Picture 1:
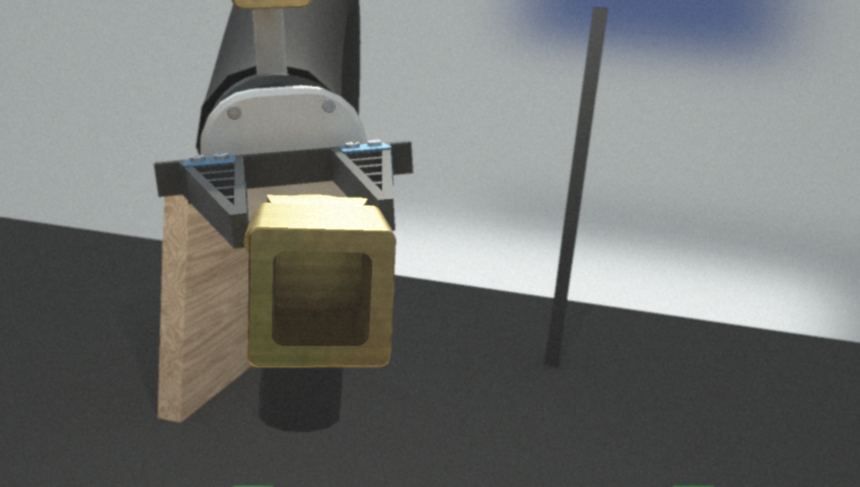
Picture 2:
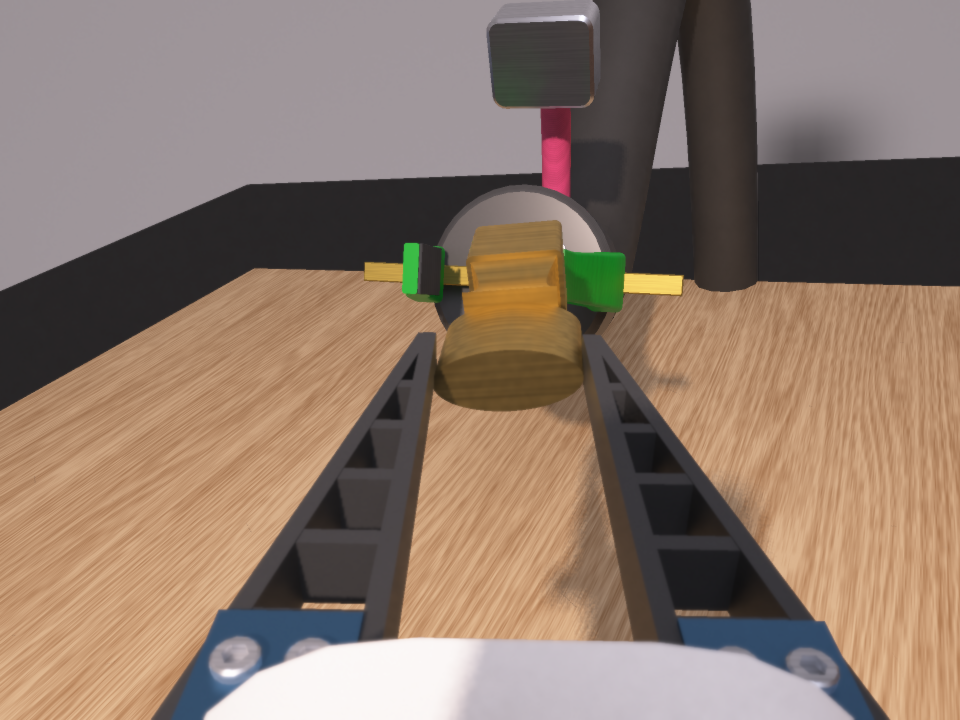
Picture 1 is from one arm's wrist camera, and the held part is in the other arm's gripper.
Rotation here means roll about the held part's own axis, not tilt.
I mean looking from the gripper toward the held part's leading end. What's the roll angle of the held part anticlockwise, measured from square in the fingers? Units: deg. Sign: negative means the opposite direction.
7
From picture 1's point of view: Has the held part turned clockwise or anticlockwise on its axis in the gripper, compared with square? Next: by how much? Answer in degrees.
Clockwise, 7°
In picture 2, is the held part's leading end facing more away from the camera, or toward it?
Away
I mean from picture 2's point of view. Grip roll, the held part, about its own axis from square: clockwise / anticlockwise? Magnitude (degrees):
Anticlockwise, 7°
